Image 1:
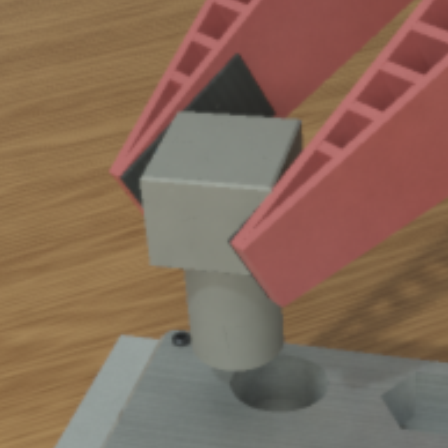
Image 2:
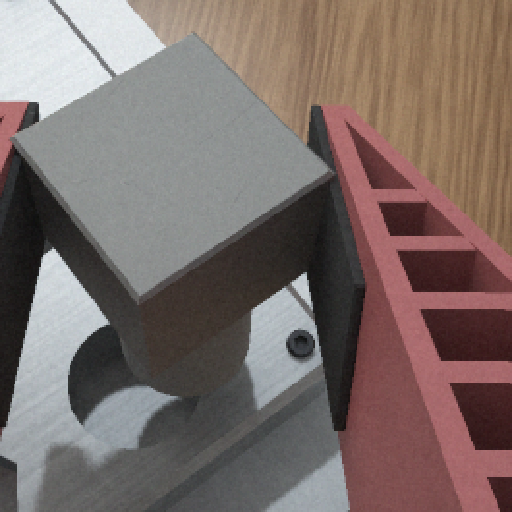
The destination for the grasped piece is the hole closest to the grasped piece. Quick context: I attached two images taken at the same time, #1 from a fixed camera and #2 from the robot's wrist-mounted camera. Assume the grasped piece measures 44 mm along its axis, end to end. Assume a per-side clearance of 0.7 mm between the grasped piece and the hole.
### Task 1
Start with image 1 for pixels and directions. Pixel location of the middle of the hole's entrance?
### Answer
(279, 382)
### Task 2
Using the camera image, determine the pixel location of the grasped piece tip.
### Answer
(237, 341)
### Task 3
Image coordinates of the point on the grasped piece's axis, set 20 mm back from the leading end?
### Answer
(231, 258)
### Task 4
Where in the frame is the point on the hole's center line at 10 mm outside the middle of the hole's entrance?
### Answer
(278, 340)
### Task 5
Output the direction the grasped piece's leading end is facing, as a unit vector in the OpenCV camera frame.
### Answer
[0.10, 0.80, 0.60]
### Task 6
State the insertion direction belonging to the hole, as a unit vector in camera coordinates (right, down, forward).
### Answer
[0.06, 0.85, 0.52]
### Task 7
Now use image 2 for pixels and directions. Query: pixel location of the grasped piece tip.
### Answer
(185, 334)
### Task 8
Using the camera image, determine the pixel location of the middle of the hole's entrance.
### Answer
(134, 381)
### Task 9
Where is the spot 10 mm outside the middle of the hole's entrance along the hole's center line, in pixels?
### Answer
(131, 360)
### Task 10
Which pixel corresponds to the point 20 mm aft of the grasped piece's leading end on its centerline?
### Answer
(179, 267)
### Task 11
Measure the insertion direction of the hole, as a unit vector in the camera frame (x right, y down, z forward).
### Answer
[-0.01, 0.46, 0.89]
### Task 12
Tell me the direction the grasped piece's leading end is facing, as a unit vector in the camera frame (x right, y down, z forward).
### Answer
[0.04, 0.53, 0.85]
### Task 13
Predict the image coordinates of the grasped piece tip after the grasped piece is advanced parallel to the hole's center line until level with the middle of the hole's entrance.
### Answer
(184, 353)
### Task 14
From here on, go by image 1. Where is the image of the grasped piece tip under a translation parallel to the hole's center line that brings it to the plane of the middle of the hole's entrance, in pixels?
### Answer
(238, 374)
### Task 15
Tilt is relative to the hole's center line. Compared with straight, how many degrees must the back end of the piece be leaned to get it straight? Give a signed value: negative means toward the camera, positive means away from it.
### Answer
+5°
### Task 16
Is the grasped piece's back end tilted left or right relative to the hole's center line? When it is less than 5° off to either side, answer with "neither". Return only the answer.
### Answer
neither
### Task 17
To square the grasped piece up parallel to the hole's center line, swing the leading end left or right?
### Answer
left
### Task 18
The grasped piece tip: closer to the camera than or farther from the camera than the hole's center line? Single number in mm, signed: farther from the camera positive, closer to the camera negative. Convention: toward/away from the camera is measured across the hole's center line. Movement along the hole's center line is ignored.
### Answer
2.9
